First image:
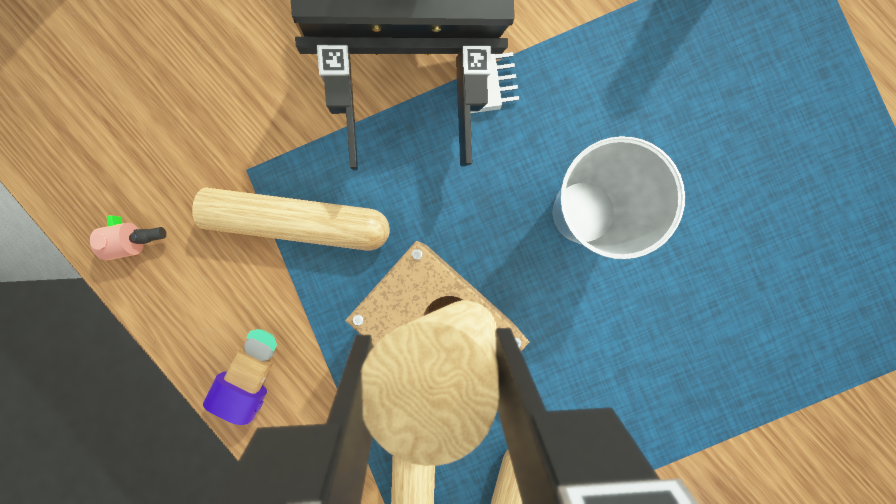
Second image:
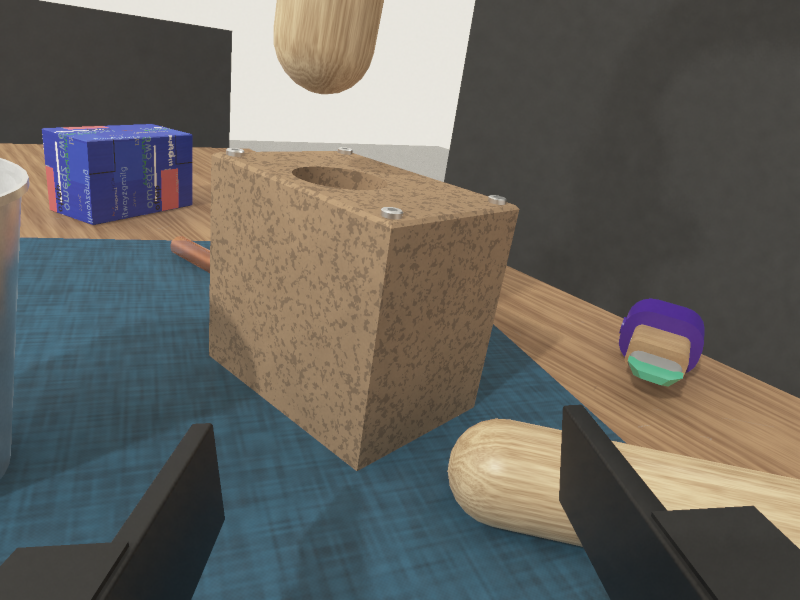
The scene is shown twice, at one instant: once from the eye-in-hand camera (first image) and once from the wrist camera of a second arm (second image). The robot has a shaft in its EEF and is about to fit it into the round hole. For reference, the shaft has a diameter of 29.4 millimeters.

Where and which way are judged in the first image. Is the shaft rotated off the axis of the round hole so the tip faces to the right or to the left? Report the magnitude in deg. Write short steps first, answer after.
Tip at (467, 328)
50 mm back along its center line: (459, 341)
If it were straight, that would be at (470, 349)
The difference has a component of 10.6 px to the left
At about 2.58 px/mm, that's 10.6 / 2.58 = 4.1 mm
Its tail end leans asin(4.1 / 50) = 5° that way, so its tip points to the right
Answer: right, 5°
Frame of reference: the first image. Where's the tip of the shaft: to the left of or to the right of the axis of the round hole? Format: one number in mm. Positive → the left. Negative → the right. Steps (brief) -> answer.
Tip at (467, 328), round hole at (449, 323)
Gap along the axis ≈ 24.6 mm
Pushed straight in, it lands at (466, 322)
Its miss has a component of 17.2 px to the right
Scale that way ≈ 1.8 px/mm
Offset = 17.2 / 1.8 = 9.6 mm
Answer: -9.6
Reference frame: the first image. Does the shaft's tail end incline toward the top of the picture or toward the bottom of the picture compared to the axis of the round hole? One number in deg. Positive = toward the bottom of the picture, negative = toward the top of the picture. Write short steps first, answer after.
Tip at (467, 328)
50 mm back along its center line: (459, 341)
If it were straight, that would be at (470, 349)
The difference has a component of 7.0 px toward the top of the picture
At about 2.59 px/mm, that's 7.0 / 2.59 = 2.7 mm
Its tail end leans asin(2.7 / 50) = 3° that way, so its tip points toward the bottom of the picture
Answer: -3
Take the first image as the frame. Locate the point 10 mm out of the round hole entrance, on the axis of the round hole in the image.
(449, 326)
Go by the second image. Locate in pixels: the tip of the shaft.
(316, 91)
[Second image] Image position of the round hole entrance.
(340, 177)
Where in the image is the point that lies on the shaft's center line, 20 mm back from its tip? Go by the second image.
(327, 19)
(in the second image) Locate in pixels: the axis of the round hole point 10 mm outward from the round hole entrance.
(343, 145)
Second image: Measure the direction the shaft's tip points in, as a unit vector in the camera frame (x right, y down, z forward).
[-0.23, 0.87, 0.44]
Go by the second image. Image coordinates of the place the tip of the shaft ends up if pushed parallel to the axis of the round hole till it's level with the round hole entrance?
(310, 173)
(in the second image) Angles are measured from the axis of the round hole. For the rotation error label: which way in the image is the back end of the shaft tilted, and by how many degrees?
Right, 4°
